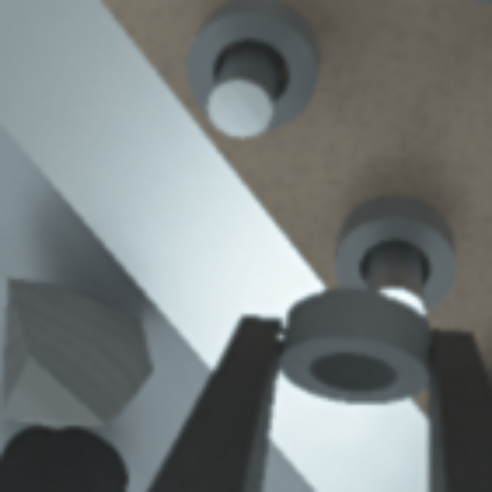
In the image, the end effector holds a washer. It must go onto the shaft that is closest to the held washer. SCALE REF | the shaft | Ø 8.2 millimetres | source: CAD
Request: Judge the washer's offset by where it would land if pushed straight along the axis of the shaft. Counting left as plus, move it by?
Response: -4.8 mm
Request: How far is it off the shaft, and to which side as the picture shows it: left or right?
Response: 4.8 mm to the left
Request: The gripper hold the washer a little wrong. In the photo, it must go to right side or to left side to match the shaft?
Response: Right side
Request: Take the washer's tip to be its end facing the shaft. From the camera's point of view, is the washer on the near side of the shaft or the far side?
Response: The near side.
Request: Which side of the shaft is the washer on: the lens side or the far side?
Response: the lens side
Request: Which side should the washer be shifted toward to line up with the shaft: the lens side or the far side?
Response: the far side
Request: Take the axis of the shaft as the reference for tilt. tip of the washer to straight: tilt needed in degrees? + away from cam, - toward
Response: +22°
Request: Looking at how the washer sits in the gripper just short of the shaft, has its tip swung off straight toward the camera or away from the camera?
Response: Its tip has swung 22° toward the camera.
